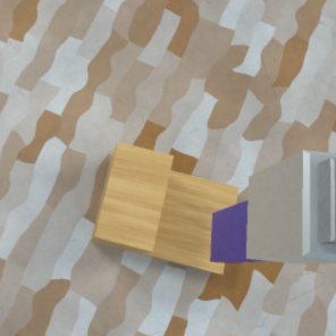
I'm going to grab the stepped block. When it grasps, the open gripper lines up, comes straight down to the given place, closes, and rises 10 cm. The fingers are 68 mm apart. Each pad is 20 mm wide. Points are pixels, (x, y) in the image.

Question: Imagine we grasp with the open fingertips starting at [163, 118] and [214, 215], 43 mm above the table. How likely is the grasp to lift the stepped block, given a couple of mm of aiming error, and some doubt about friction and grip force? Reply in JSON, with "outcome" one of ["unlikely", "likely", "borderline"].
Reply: {"outcome": "unlikely"}
